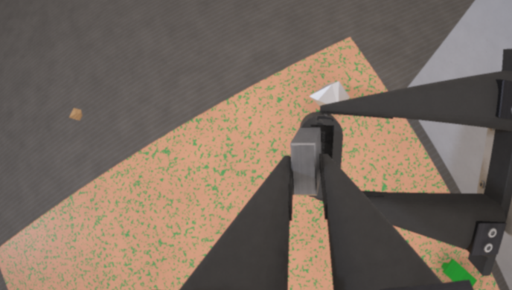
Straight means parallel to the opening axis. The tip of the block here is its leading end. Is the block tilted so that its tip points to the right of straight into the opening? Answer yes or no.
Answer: yes
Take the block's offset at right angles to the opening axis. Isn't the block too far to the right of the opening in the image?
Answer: No
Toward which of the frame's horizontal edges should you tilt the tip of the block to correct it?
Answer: Toward the bottom edge
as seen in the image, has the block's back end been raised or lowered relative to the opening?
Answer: it's been lowered.
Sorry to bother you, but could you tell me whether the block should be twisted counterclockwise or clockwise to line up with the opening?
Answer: Clockwise
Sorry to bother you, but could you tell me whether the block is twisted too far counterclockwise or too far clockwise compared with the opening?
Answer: Counterclockwise
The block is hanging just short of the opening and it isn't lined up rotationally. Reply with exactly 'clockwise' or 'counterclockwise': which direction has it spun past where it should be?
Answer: counterclockwise
